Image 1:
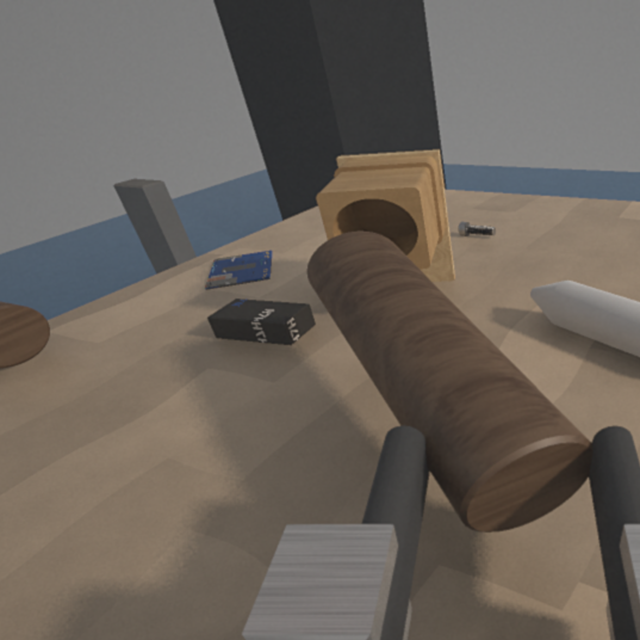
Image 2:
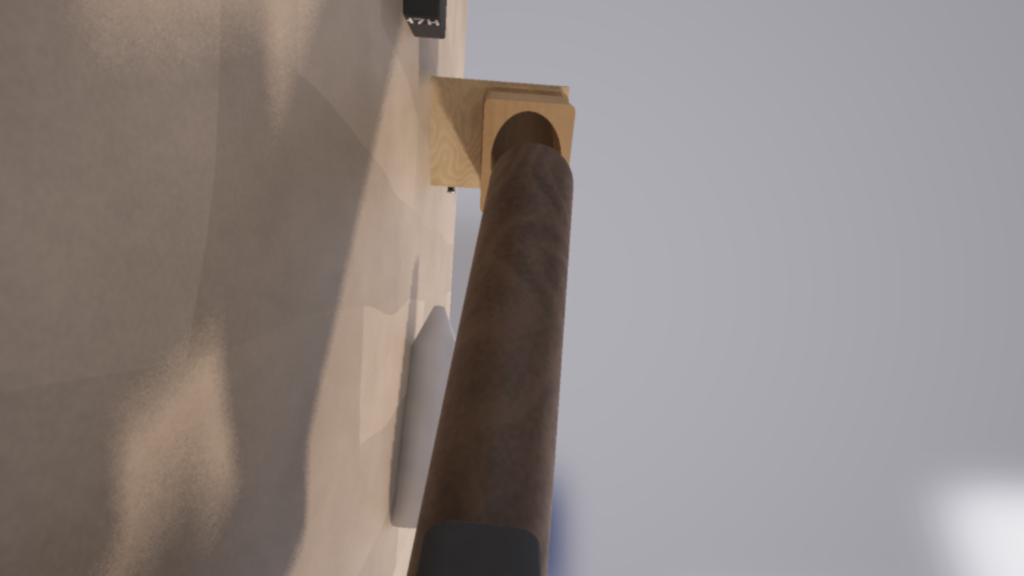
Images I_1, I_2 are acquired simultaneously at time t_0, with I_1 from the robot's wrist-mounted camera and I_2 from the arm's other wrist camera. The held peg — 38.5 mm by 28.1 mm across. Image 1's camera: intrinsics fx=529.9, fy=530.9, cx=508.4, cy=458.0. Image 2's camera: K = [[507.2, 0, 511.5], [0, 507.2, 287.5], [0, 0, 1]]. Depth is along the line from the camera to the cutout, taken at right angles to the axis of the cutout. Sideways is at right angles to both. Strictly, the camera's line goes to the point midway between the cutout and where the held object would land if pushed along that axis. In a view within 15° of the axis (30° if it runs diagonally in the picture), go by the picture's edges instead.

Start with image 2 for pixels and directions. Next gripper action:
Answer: Tilt the held peg's back end 7° right and 29° up in the image, pivoting on its tip. Turn it 3° counterclockwise, as seen from its back end. Then push it straight in.
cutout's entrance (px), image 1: (375, 232)
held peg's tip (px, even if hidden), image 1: (355, 266)
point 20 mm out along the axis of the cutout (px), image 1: (366, 247)
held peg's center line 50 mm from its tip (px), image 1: (400, 323)
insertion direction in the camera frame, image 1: [0.00, -0.65, 0.76]
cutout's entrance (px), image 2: (525, 161)
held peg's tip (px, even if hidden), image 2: (531, 187)
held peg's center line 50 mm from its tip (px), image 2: (513, 311)
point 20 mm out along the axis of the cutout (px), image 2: (527, 172)
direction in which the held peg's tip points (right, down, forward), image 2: [0.12, -0.81, 0.58]
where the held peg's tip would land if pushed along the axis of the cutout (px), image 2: (526, 161)
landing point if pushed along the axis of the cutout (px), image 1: (375, 232)
